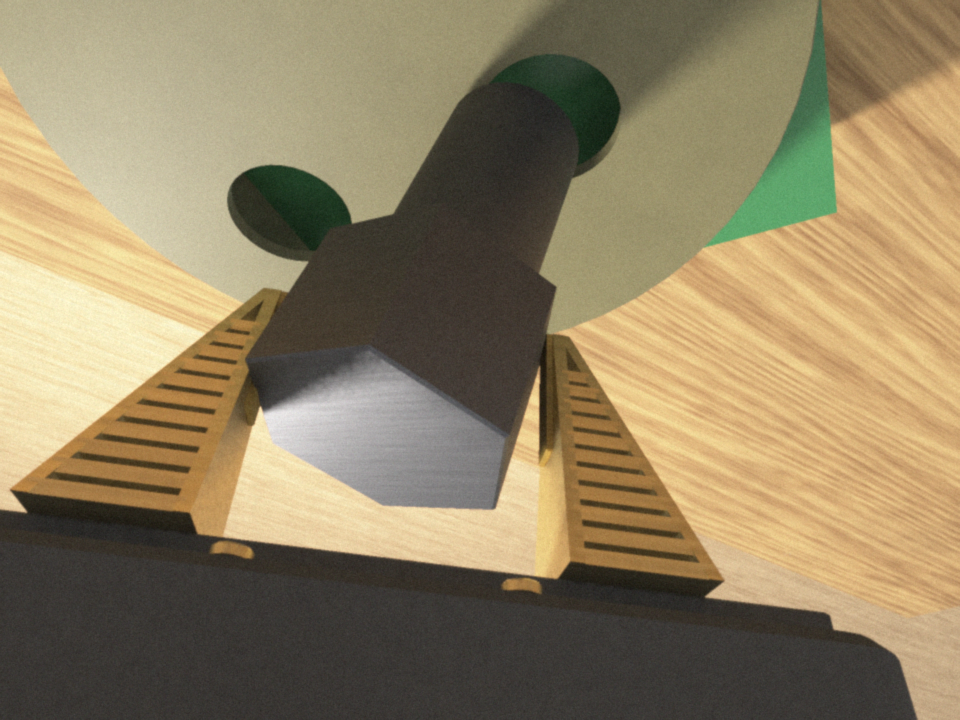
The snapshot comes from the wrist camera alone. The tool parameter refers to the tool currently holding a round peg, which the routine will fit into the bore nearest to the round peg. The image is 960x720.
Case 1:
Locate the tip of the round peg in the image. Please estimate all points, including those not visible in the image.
(513, 142)
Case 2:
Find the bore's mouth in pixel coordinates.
(548, 123)
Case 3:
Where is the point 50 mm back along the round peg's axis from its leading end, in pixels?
(444, 294)
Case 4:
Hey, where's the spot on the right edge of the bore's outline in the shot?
(620, 124)
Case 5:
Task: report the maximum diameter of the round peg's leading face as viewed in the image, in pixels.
119 px
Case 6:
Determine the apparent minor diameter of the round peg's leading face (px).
100 px
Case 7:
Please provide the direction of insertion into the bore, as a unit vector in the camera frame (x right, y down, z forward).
[0.06, -0.79, 0.61]
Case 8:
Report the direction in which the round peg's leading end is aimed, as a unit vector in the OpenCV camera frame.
[0.28, -0.75, 0.60]
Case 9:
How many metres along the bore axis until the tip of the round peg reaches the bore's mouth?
0.0046 m
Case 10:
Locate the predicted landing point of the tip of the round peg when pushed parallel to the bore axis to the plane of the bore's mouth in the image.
(514, 130)
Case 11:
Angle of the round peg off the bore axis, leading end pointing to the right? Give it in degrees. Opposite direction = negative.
13
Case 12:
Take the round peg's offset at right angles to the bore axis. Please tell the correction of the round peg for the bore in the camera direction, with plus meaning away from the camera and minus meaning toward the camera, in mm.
-1.8 mm
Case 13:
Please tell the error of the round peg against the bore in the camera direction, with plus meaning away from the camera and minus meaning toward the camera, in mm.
+1.8 mm
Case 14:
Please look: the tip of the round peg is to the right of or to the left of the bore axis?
Left
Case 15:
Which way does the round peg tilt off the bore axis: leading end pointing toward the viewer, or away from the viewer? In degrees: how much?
Away, 2 deg
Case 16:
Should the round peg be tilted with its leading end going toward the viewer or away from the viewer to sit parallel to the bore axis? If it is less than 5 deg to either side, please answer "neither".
neither
